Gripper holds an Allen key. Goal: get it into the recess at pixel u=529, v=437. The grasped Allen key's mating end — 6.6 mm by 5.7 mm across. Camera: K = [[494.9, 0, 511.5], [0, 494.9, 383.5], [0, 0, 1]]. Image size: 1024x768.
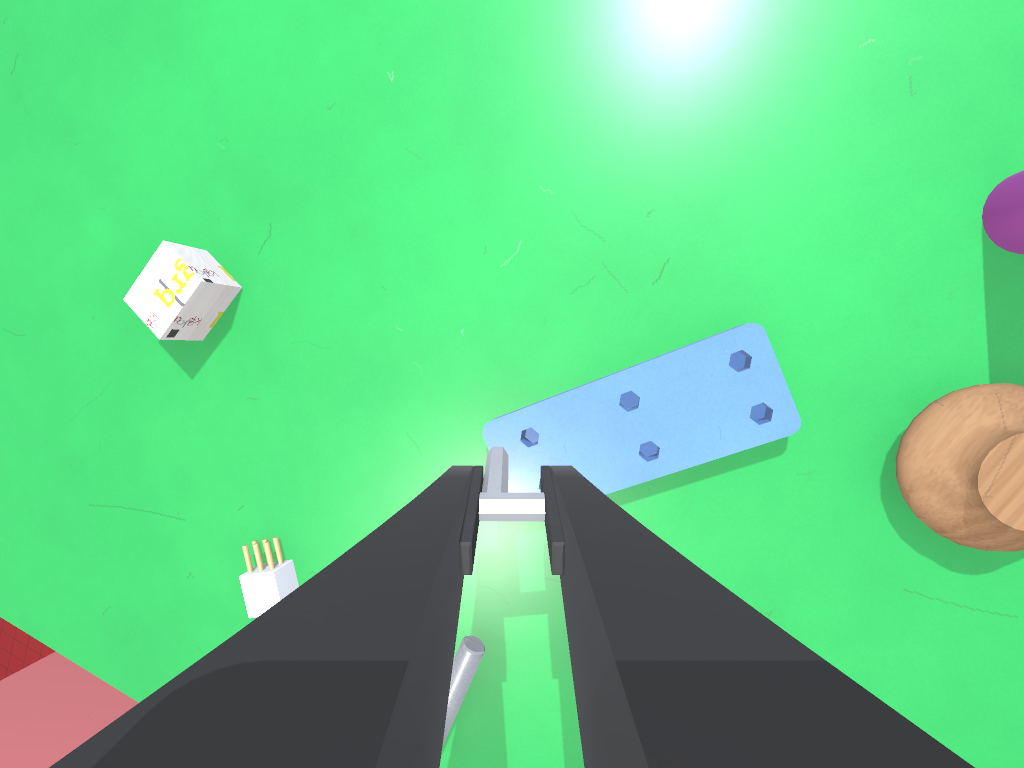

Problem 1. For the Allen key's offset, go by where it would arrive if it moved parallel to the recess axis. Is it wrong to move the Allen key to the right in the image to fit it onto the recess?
No
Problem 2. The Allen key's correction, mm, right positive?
6 mm
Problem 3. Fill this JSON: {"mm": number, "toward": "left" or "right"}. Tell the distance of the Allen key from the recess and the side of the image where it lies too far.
{"mm": 6, "toward": "left"}
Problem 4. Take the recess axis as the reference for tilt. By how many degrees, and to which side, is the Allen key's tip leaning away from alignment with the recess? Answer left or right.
13.0 degrees, left
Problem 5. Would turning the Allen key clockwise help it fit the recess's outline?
No.
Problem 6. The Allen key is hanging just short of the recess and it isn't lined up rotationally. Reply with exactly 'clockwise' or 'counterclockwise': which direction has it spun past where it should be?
clockwise
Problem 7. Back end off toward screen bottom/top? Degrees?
Toward screen bottom, 8.6°
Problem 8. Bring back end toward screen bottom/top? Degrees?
Toward screen top, 8.6°
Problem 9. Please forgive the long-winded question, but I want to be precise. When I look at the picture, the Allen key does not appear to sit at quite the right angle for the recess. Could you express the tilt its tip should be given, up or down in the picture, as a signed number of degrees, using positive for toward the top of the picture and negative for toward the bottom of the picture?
-8.6°
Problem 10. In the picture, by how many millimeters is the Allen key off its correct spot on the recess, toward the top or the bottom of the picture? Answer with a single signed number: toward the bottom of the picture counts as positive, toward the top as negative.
+2 mm
